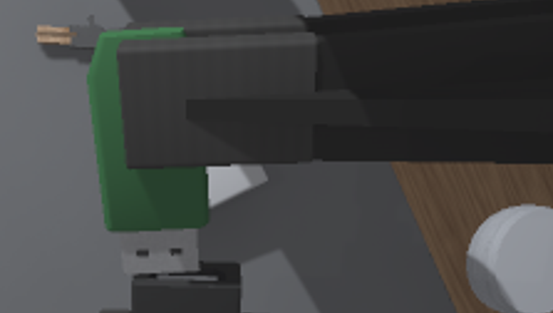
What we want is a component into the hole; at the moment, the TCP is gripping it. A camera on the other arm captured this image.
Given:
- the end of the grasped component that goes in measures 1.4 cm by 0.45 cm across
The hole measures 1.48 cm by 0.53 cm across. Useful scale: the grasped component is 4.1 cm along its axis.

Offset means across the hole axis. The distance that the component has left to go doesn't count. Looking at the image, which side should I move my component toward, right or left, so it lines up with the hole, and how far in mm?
Right, 4.8 mm
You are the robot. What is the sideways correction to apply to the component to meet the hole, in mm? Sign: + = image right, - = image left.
+4.8 mm
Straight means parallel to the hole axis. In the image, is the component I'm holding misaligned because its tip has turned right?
Yes
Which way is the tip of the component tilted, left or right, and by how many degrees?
Right, 5 degrees
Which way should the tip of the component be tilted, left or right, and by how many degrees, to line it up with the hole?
Left, 5 degrees
